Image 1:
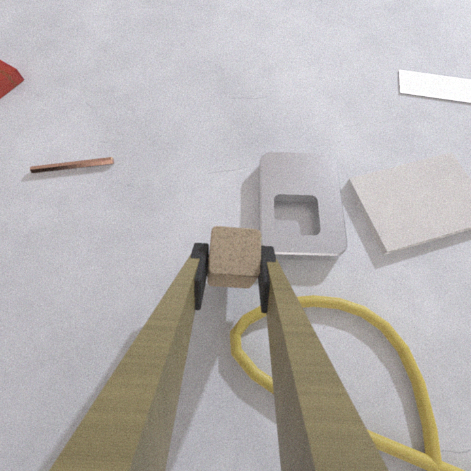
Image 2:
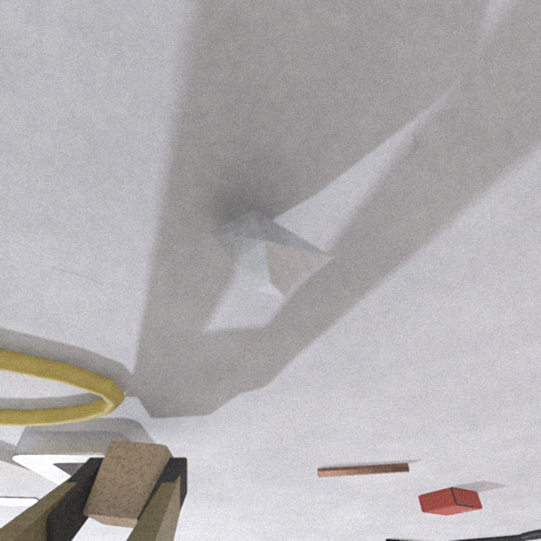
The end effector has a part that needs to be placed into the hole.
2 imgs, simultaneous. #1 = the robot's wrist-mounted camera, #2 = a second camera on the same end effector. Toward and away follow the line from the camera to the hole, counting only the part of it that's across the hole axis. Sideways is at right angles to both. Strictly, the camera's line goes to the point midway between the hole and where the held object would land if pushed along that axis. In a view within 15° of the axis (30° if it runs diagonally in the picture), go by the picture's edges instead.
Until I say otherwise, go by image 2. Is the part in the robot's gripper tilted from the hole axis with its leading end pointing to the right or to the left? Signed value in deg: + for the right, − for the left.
5.1
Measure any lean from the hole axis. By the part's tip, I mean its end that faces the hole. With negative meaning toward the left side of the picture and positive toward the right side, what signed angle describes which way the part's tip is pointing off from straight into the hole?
+5.1°
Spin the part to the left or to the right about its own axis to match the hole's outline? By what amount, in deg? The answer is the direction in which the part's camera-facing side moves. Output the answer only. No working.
1.1° left
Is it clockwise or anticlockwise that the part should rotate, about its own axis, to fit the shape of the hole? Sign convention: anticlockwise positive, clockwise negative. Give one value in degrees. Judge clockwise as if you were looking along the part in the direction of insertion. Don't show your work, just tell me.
1.1
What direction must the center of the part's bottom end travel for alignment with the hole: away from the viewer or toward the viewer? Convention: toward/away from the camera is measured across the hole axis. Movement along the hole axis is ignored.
Away
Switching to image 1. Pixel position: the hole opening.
(296, 214)
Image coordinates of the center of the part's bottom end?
(230, 265)
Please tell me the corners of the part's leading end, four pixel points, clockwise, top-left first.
(211, 244), (251, 247), (251, 287), (207, 285)
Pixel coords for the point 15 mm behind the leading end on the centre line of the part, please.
(234, 255)
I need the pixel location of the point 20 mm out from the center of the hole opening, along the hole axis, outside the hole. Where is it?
(306, 192)
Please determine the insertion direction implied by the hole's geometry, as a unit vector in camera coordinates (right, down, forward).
[-0.02, 0.39, 0.92]
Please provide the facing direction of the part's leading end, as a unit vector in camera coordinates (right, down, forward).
[-0.11, 0.37, 0.92]
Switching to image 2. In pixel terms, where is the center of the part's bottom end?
(145, 451)
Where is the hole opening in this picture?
(88, 470)
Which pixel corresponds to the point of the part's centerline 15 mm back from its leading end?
(129, 502)
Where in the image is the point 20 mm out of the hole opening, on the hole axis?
(68, 531)
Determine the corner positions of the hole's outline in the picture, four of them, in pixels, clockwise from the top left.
(49, 462), (105, 462), (123, 477), (73, 477)
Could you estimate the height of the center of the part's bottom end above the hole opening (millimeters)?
1
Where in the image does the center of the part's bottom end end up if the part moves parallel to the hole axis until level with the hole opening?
(146, 448)
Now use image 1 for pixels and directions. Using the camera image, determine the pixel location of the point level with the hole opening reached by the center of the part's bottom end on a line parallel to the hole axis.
(230, 266)
